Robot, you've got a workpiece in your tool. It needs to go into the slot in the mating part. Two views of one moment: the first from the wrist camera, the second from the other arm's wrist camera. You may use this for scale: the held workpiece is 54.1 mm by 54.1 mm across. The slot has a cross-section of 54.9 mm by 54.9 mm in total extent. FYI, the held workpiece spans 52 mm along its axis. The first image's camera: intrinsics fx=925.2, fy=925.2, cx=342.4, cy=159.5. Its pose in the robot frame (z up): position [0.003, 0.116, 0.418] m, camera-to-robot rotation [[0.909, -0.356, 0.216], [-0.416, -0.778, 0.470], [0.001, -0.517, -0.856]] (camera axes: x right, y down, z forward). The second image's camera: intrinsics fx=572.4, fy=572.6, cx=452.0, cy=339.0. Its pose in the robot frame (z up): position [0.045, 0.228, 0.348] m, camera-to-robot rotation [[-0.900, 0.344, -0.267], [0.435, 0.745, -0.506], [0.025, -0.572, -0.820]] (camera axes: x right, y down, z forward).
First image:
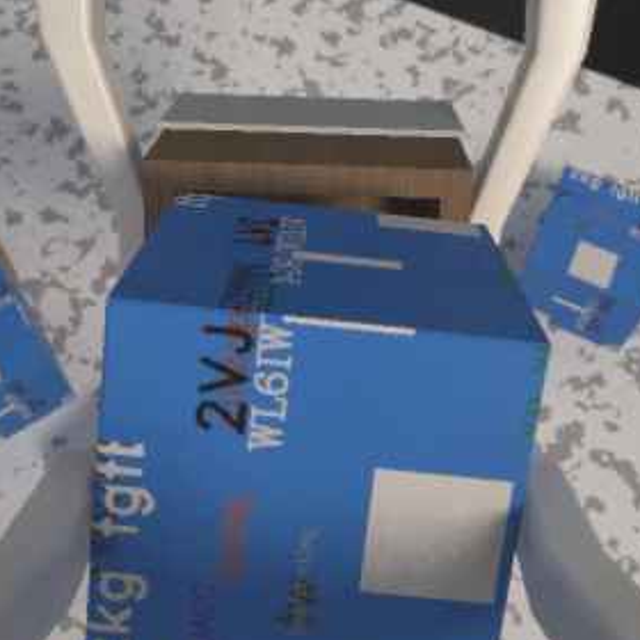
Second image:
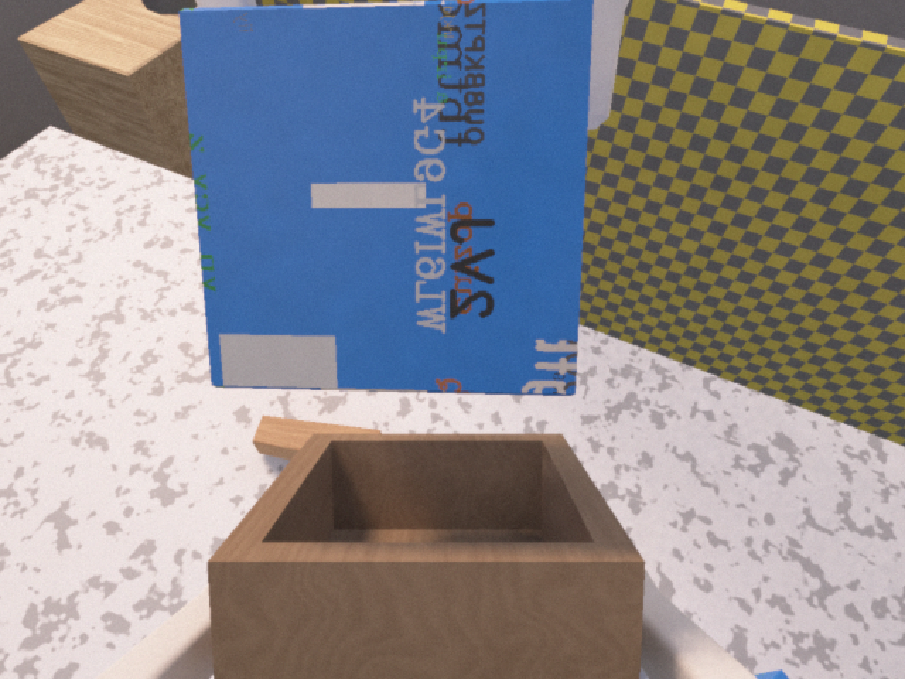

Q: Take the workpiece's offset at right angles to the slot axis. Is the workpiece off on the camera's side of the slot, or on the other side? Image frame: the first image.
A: the camera's side
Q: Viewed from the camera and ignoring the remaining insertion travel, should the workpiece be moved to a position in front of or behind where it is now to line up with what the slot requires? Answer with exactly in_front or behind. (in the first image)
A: behind
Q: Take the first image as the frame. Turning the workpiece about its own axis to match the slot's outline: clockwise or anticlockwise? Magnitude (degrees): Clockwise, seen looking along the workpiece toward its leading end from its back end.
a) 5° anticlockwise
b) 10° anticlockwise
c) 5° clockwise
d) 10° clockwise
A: a
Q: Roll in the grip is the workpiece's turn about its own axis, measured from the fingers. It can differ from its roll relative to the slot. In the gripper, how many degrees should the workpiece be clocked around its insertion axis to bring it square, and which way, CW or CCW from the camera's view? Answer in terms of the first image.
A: 5° CCW
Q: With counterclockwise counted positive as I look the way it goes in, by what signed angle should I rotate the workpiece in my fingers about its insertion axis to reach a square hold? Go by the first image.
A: 5°
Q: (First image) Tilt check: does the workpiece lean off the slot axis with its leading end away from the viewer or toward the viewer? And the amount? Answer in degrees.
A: away, 4°
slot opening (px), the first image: (304, 315)
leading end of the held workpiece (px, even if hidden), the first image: (316, 350)
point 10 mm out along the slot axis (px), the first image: (302, 337)
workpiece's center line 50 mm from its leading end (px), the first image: (307, 510)
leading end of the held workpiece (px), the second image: (415, 352)
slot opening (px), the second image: (433, 480)
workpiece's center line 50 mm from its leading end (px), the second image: (411, 74)
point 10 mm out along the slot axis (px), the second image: (433, 434)
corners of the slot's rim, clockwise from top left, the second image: (331, 440), (542, 440), (594, 542), (261, 542)
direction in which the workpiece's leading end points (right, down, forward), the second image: [0.00, 0.98, 0.20]
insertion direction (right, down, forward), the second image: [0.00, 0.99, 0.13]
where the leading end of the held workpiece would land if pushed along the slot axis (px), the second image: (416, 493)
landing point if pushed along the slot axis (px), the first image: (320, 285)
